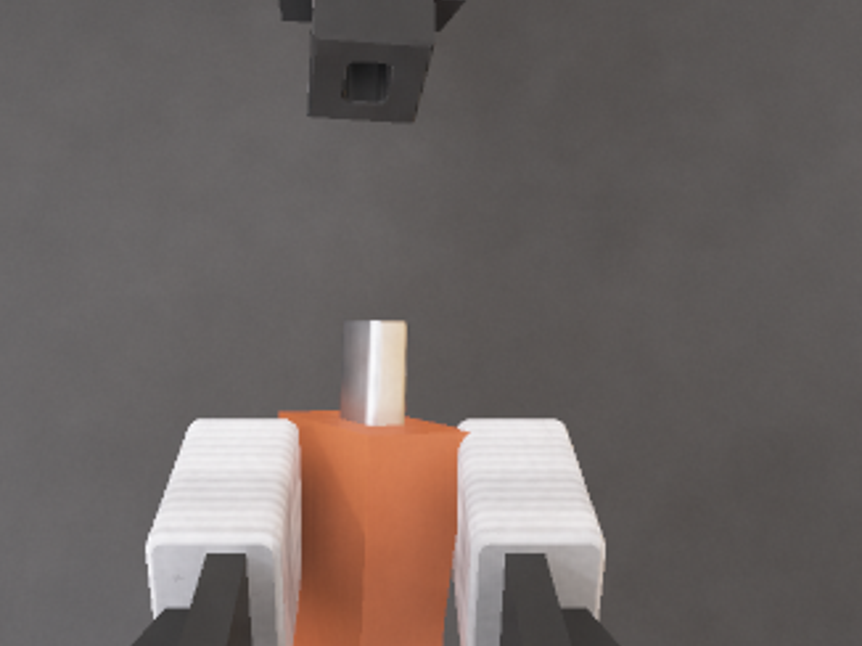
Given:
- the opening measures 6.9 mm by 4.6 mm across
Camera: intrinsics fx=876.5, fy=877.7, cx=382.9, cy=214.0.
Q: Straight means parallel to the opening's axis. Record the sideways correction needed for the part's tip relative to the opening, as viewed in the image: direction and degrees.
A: Left, 2°
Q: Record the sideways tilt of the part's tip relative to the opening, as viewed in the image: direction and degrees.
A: Right, 2°
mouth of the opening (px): (367, 84)
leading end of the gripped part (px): (375, 320)
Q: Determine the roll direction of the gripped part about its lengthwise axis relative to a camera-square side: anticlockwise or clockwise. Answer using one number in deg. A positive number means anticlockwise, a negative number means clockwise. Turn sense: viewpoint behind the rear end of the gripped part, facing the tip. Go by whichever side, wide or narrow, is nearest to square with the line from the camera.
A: -31
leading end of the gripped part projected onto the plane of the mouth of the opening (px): (376, 72)
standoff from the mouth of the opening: 27.0 mm
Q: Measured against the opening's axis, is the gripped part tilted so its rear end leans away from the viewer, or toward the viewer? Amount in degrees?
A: 21° away
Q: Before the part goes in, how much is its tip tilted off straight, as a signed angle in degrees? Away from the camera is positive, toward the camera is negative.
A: -21°
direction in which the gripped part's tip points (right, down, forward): [0.04, -0.99, 0.12]
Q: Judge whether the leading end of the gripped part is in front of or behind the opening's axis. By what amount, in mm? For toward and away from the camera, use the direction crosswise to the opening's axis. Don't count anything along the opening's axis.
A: 2.0 mm in front
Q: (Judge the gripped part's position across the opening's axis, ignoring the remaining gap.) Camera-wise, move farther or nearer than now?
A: Farther
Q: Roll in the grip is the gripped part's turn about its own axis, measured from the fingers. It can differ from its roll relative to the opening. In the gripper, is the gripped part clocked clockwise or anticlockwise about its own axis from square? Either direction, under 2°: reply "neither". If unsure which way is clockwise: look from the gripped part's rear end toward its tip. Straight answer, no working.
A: clockwise
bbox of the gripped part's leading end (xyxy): [344, 319, 408, 322]
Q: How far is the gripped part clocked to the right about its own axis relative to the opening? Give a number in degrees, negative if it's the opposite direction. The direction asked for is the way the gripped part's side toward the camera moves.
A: +25
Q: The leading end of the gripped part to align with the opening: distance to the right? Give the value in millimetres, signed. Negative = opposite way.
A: -0.9
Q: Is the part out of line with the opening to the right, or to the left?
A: right
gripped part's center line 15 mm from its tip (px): (368, 496)
